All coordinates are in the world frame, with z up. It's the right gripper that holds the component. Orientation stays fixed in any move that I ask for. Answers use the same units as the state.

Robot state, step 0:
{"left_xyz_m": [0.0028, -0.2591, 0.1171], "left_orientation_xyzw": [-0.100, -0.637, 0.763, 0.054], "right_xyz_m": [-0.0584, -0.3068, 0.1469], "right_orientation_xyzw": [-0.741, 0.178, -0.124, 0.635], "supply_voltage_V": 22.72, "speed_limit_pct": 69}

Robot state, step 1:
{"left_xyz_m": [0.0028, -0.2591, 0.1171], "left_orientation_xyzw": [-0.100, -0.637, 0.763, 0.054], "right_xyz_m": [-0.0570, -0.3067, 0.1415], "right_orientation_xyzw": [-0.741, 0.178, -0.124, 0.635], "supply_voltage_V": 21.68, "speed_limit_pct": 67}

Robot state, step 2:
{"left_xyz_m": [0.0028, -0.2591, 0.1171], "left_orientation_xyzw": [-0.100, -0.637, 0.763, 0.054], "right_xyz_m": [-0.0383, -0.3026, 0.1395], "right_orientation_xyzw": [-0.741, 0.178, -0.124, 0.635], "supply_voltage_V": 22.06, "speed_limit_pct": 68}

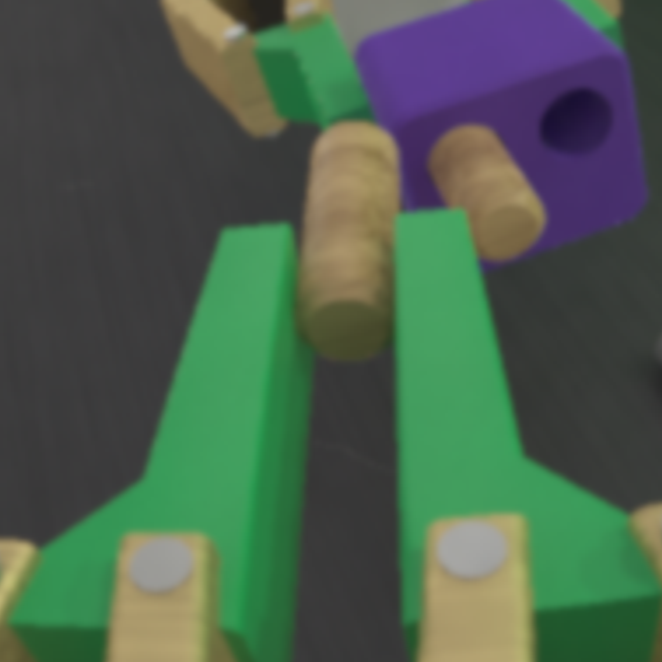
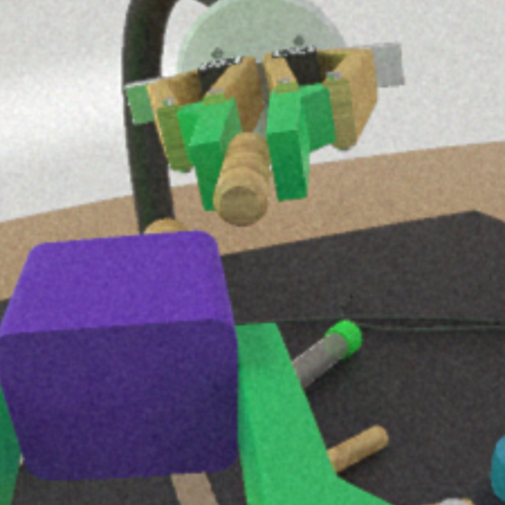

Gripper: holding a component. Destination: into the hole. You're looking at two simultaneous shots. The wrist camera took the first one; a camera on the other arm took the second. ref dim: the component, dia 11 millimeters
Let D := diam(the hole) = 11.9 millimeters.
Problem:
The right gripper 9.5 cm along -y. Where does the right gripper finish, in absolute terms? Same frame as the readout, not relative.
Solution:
[-0.0383, -0.3976, 0.1395]
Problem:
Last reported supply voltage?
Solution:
22.06 V
